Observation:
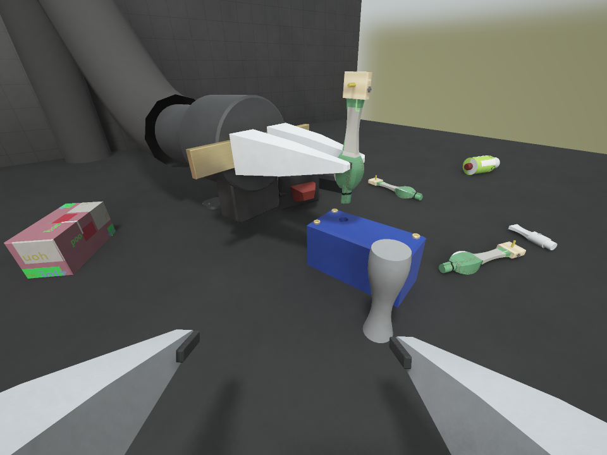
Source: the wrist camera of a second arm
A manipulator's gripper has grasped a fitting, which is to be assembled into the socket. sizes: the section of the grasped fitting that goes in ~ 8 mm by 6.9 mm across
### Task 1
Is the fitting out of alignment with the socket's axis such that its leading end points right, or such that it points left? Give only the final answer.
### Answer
Left
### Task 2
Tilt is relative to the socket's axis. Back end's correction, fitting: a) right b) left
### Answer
b
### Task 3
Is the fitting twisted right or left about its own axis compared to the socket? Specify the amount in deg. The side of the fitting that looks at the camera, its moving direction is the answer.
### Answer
Unclear from this view: probably between 19° left and 22° right. I'd look again from closer, or from another side.
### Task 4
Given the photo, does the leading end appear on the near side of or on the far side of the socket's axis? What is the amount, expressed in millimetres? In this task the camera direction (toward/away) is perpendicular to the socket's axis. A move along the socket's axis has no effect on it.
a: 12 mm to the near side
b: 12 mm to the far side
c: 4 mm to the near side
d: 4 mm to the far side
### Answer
a
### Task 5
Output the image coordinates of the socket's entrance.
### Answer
[343, 219]
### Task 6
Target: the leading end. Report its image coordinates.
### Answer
[345, 201]
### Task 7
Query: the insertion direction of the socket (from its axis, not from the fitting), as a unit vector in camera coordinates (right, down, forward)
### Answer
[0.02, 0.87, 0.49]
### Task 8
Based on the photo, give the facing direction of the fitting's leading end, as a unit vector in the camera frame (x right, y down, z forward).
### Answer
[-0.01, 0.86, 0.51]
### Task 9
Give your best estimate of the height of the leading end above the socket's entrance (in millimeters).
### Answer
21
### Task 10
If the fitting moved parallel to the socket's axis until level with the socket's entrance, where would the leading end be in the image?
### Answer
[344, 227]
